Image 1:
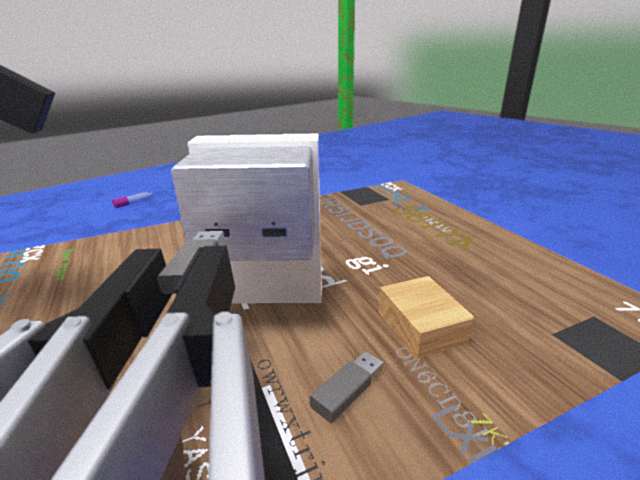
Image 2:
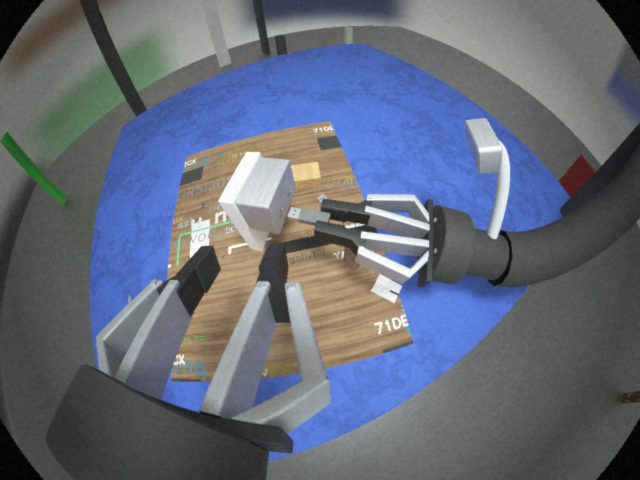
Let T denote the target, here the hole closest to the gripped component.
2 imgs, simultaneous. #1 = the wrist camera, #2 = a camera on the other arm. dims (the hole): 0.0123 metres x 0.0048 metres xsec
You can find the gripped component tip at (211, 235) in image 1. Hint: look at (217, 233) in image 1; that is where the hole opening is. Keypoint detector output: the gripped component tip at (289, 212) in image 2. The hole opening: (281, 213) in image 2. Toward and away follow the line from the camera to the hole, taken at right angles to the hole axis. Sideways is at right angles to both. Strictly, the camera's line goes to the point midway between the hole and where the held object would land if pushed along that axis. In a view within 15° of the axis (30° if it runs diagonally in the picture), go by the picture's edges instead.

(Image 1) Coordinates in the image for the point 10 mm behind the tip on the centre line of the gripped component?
(204, 245)

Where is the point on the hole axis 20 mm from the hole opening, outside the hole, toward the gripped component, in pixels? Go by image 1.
(206, 252)

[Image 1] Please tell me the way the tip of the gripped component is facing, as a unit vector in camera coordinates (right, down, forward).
[0.06, -0.46, 0.89]

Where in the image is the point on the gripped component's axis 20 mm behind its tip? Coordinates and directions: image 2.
(307, 216)

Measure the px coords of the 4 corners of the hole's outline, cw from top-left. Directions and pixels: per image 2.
(282, 207), (283, 210), (280, 219), (279, 216)

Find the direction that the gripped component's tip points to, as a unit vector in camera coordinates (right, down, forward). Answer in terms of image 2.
[-0.96, -0.22, 0.16]

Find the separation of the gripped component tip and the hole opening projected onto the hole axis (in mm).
9.6

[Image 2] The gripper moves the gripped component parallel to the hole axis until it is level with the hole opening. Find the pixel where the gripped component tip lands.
(280, 211)

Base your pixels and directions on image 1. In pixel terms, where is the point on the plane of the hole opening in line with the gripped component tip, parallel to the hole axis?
(217, 226)

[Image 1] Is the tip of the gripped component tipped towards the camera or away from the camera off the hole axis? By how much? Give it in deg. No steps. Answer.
1° towards

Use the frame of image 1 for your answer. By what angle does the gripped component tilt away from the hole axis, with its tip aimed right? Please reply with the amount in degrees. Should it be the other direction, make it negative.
+2

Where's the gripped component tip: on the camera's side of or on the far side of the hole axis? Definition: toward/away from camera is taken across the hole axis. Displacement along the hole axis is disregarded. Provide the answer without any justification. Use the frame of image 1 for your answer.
Camera's side

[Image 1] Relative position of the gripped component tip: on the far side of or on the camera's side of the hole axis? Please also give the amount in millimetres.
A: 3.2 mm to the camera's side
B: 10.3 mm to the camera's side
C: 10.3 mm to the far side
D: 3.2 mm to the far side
A

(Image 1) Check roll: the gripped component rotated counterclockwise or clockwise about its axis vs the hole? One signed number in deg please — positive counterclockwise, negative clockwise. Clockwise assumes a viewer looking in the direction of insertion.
+2

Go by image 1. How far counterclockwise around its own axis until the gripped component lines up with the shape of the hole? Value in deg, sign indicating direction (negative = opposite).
-2

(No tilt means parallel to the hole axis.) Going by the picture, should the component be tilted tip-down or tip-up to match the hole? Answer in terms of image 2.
tip-down
